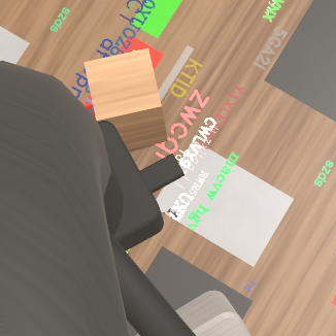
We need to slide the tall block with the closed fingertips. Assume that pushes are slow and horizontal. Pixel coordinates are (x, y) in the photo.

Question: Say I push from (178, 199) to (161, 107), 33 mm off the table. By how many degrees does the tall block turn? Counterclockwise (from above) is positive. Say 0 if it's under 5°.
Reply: 17
